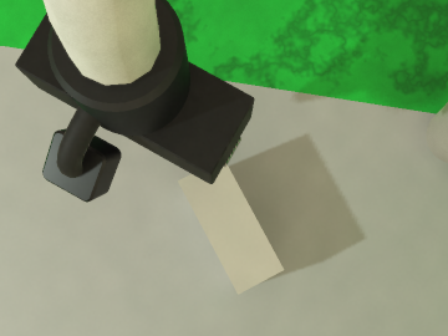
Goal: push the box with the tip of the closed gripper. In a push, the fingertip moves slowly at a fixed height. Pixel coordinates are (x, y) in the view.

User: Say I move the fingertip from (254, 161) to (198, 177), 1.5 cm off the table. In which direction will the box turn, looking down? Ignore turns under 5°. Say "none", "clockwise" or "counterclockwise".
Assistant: counterclockwise
